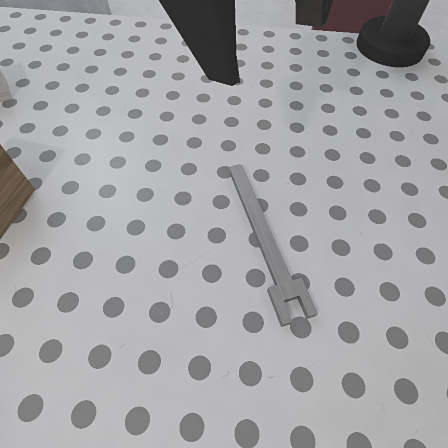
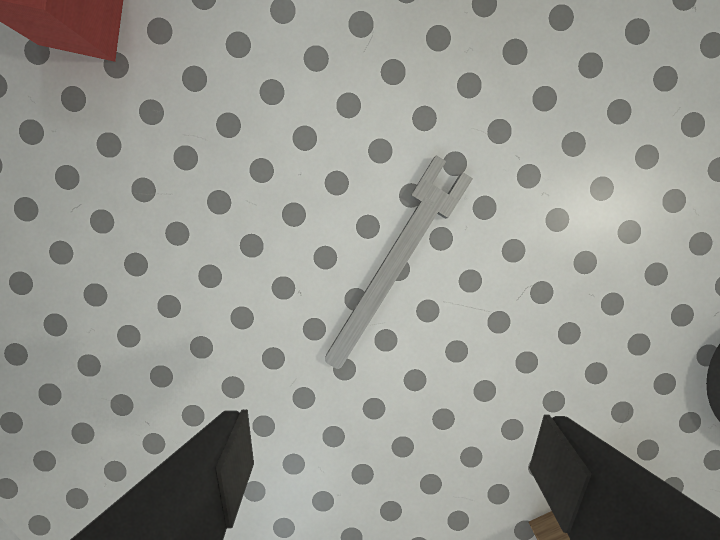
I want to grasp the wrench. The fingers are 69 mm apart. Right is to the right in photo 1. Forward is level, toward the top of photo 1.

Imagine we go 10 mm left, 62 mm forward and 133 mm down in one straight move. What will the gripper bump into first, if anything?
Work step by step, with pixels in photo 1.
Path of the gripper's tip: (270, 50) to (237, 144)
Height above the table: 153 mm to 20 mm
Nothing is in the way.
Answer: Nothing
